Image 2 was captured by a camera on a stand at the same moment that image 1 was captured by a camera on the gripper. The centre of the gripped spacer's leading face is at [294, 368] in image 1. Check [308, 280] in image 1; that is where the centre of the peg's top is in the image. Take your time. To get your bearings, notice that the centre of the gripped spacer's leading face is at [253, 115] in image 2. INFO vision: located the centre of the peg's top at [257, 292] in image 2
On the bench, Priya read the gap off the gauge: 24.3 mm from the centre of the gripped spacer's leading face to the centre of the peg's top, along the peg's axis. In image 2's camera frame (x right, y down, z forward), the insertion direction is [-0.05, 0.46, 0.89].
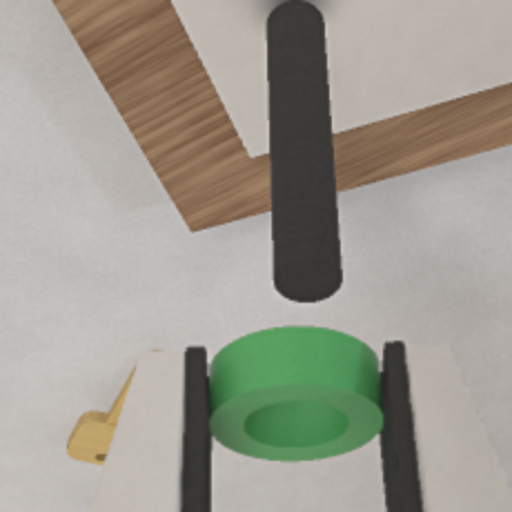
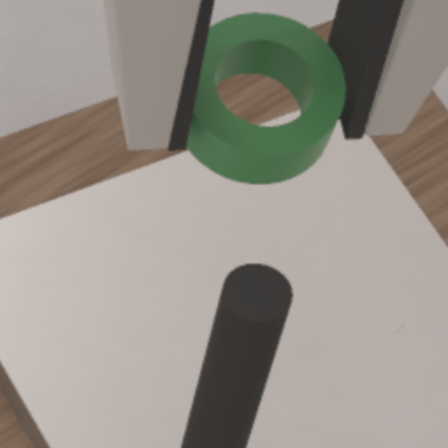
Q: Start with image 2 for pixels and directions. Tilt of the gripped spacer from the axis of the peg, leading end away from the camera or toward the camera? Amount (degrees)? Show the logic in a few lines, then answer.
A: Leading end at [253, 115]
10 mm back along its center line: [268, 73]
If it were straight, that would be at [266, 63]
The difference has a component of 8.1 px toward the camera
At about 5.99 px/mm, that's 8.1 / 5.99 = 1.4 mm
Its rear end leans asin(1.4 / 10) = 8° that way, so its leading end points away from the camera
Answer: away, 8°

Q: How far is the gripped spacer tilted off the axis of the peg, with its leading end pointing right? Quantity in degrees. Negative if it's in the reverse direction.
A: -3

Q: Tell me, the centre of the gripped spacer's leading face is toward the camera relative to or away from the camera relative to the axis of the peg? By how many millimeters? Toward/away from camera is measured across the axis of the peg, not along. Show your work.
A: Image 2: leading end at [253, 115], peg at [257, 292]
Image 1: leading end at [294, 368], peg at [308, 280]
Let g be the gap along the axis, d the offset away from image 2's camera, and s the offset to the right in image 2
s ≈ -6.8 mm
In image 2 it looks 22.0 mm out along the axis: 0.6 g + 0.8 d + 0.02 s = 22.0
In image 1 it looks 10.7 mm out along the axis: 0.75 g - 0.6 d + 0.28 s = 10.7
Solving: g = 24.3 mm, d = 9.4 mm
Answer: away, 9.4 mm
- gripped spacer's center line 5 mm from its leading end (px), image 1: [295, 404]
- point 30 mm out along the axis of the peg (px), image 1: [316, 456]
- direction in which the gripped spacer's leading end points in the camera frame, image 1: [-0.02, -0.89, 0.45]
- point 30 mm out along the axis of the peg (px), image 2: [297, 153]
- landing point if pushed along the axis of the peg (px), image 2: [224, 228]
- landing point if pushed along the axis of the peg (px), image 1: [288, 225]
